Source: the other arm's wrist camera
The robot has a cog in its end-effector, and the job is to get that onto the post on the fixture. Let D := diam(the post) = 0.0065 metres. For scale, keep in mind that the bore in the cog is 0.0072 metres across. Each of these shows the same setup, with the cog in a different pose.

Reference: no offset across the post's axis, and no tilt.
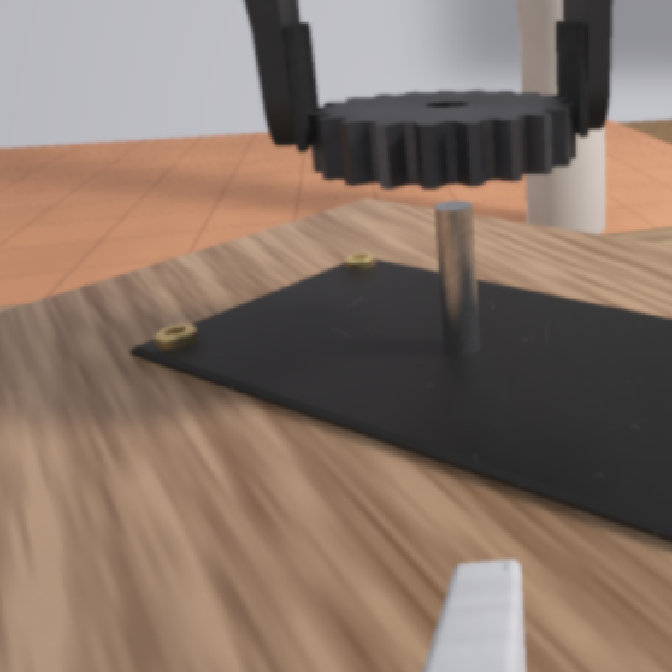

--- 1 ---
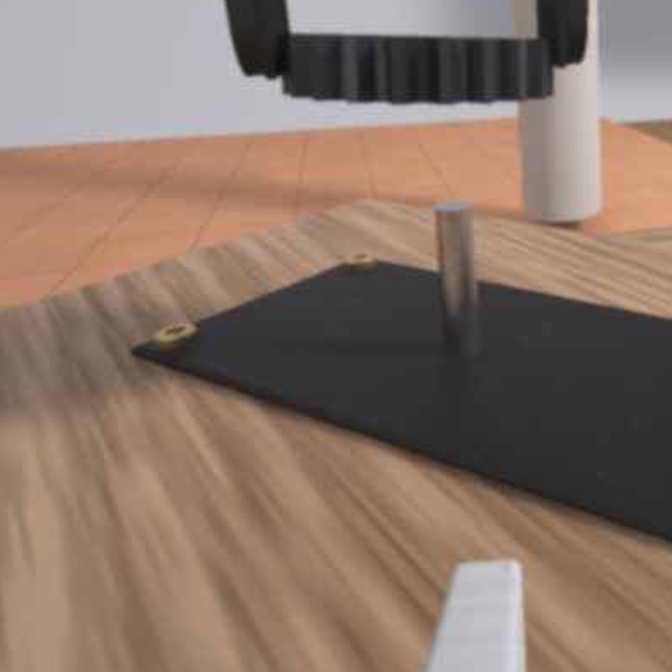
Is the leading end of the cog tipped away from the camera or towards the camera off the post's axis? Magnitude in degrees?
Towards, 2 degrees

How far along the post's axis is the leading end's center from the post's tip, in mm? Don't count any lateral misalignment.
19.7 mm

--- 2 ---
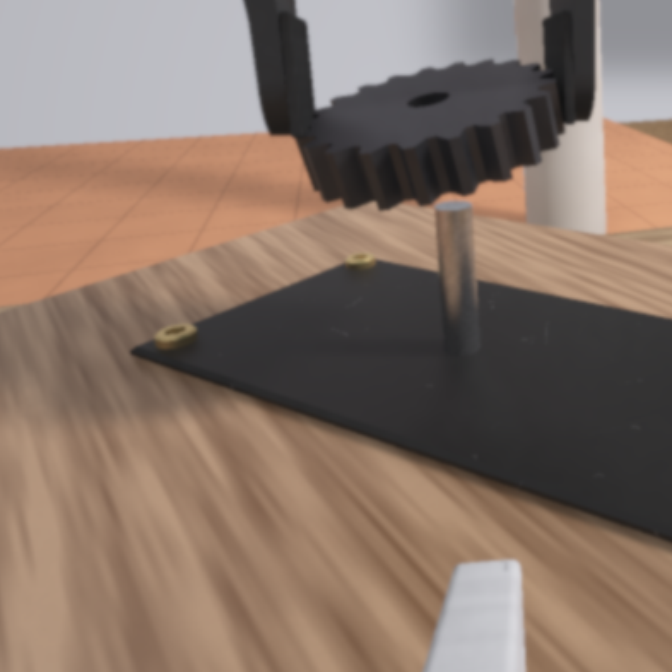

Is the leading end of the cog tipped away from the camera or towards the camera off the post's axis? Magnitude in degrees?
Away, 10 degrees

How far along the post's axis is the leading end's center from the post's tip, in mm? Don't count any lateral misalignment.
9.6 mm

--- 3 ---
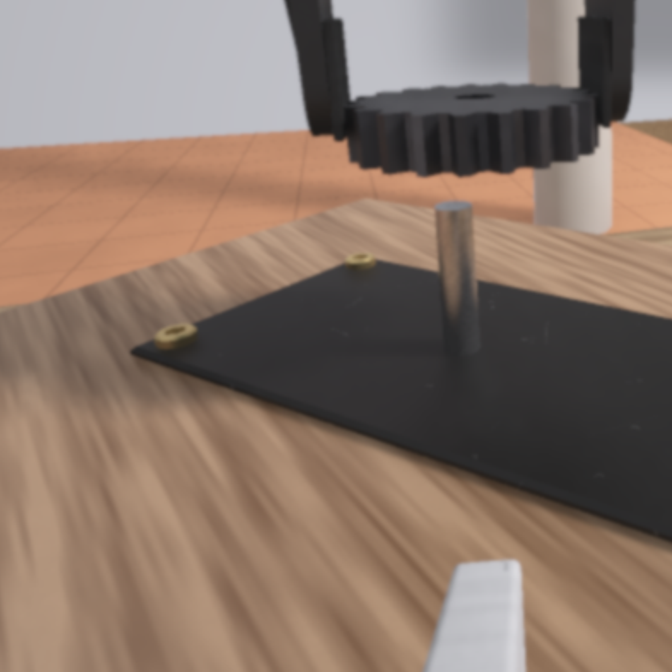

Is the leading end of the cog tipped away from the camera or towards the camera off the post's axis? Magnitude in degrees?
0 degrees

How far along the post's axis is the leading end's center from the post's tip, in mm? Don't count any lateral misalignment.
9.1 mm

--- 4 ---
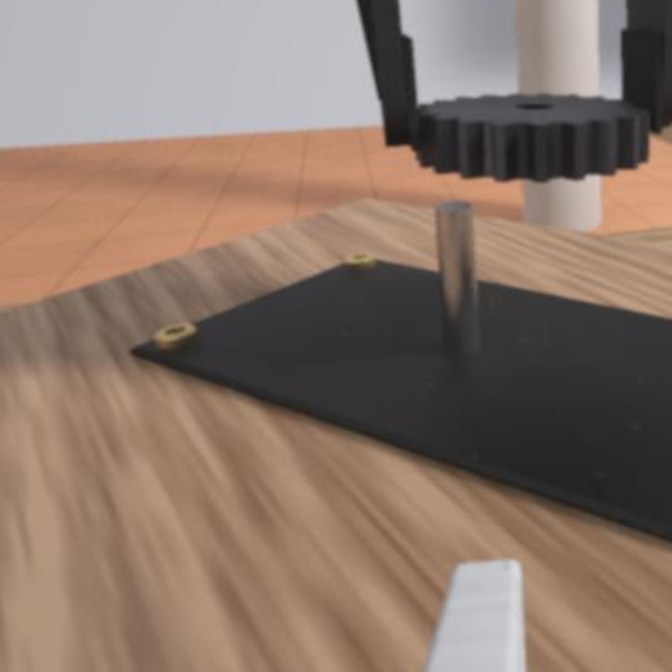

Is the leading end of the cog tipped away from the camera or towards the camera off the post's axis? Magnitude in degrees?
0 degrees

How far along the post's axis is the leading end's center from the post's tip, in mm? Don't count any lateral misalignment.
6.3 mm

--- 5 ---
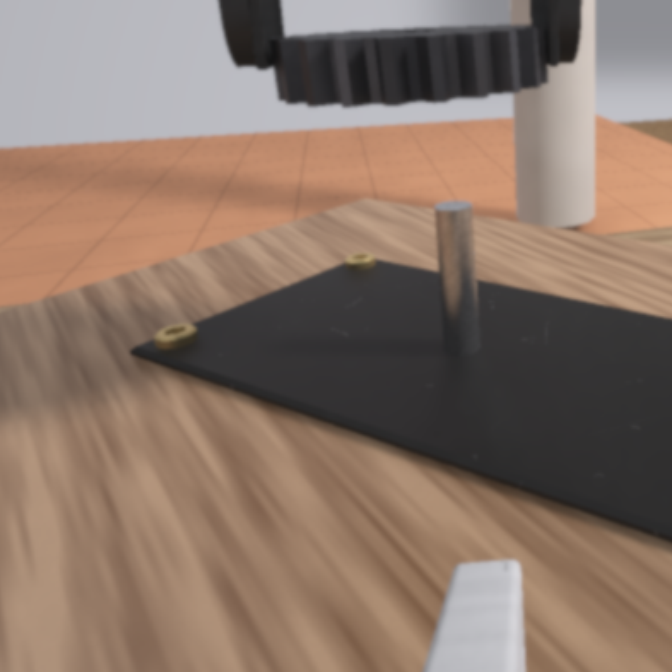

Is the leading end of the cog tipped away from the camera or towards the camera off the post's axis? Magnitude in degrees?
0 degrees

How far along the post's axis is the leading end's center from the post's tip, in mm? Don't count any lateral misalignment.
20.5 mm

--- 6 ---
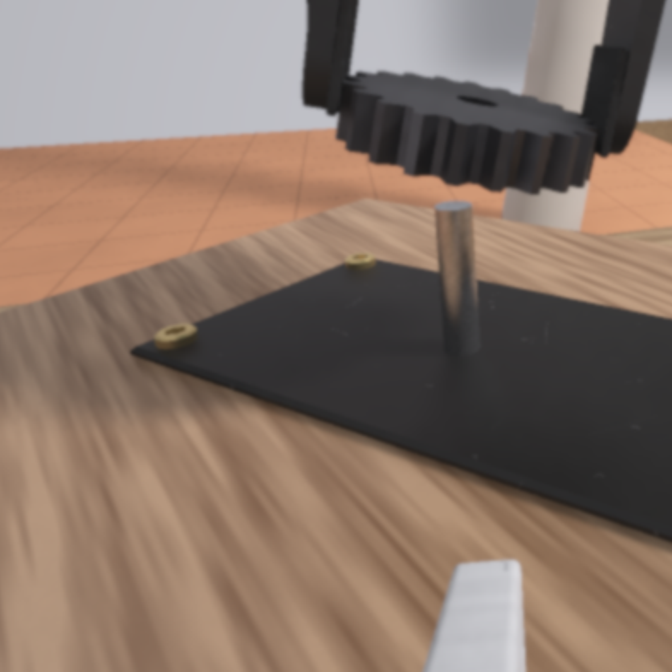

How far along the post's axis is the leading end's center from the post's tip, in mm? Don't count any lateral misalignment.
8.9 mm

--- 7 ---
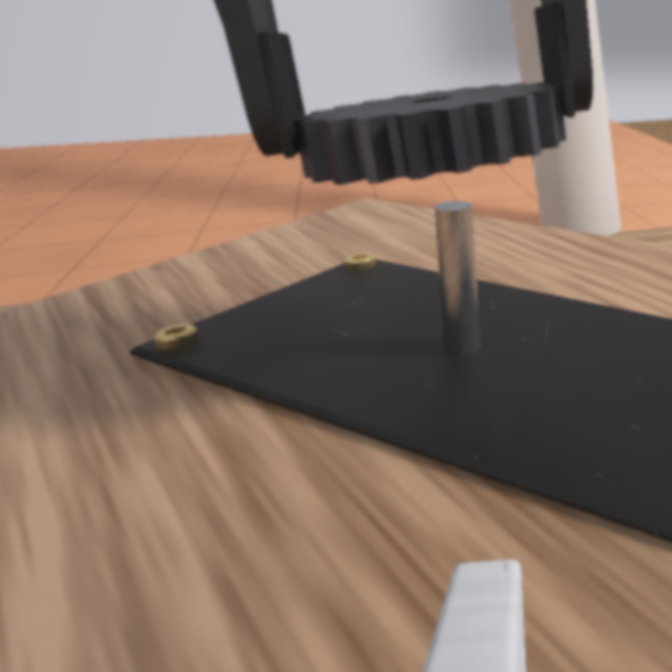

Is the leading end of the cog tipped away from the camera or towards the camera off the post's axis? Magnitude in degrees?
Towards, 3 degrees

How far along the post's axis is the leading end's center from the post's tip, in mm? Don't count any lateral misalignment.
9.3 mm
